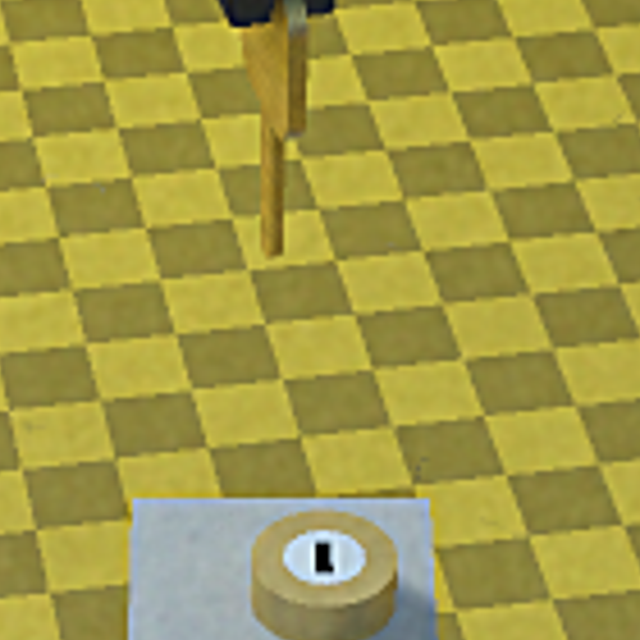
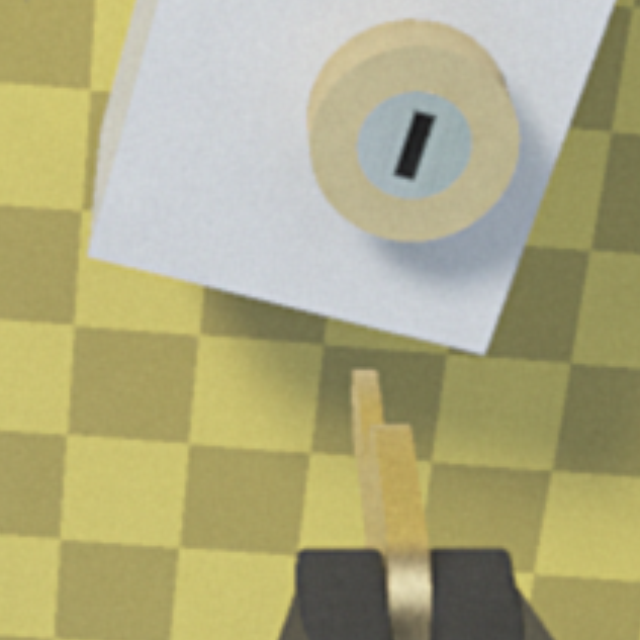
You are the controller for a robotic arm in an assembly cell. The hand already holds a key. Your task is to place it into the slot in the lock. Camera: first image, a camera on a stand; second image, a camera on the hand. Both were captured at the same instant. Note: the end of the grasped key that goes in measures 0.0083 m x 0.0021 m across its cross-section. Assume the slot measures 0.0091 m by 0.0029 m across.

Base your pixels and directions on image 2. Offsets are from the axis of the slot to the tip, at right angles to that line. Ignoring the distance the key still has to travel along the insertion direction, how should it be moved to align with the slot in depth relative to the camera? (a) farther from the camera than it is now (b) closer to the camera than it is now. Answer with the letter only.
a
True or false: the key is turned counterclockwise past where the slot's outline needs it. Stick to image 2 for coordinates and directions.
True
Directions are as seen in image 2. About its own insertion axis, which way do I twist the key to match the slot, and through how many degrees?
Clockwise, through 15 degrees.
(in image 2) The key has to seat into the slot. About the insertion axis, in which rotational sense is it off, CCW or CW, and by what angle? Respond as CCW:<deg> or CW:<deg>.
CCW:15
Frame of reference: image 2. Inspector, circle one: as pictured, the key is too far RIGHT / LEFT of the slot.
Left
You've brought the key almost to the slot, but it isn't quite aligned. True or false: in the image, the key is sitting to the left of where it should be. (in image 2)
True
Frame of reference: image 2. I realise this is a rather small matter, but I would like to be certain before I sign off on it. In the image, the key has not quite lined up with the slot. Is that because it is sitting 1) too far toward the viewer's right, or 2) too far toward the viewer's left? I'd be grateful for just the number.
2
